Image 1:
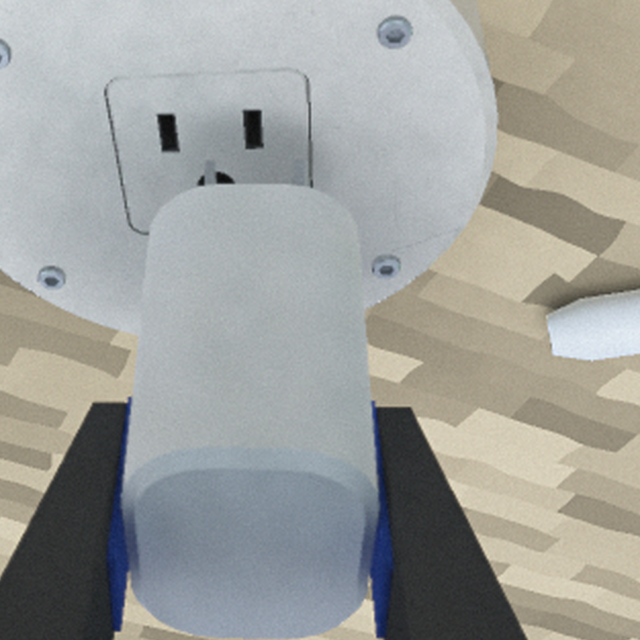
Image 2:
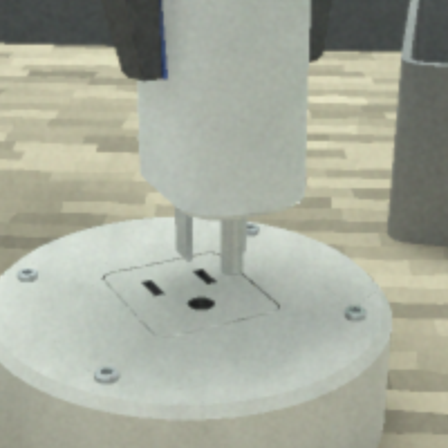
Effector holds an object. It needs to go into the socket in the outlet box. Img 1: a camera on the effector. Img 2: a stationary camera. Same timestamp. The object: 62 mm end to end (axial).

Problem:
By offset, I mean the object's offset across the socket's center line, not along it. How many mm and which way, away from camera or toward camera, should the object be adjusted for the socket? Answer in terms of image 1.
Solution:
2 mm toward the camera.

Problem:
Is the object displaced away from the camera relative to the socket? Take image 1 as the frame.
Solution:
Yes

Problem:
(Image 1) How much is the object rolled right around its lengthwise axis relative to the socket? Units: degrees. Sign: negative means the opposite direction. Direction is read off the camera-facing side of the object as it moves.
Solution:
4

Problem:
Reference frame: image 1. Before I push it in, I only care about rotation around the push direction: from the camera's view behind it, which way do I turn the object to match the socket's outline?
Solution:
Counterclockwise

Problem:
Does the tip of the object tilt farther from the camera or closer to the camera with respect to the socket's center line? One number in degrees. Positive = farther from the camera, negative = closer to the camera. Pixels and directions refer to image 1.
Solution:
2

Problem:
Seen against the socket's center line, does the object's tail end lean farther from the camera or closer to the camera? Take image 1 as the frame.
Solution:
Closer

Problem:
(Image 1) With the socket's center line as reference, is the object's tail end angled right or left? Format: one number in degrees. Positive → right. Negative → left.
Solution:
0

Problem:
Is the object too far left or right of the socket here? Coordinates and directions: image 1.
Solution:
right

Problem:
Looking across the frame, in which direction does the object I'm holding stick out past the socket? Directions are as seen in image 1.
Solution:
To the right.
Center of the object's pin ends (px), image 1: [254, 202]
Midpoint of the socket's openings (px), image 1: [213, 157]
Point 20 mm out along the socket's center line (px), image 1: [208, 250]
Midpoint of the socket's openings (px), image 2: [189, 291]
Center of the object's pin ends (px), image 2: [220, 261]
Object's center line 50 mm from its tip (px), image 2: [220, 31]
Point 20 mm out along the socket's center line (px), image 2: [189, 207]
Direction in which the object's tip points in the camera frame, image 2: [0.01, 0.93, 0.37]
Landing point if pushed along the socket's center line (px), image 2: [220, 291]
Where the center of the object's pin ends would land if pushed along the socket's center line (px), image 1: [254, 169]

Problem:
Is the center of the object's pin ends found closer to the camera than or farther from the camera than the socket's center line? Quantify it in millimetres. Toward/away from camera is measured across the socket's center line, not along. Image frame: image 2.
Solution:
0 mm

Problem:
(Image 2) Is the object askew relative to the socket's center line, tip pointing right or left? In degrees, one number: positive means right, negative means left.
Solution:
1

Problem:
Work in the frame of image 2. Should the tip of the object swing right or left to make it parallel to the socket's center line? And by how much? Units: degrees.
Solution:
Left, 1°
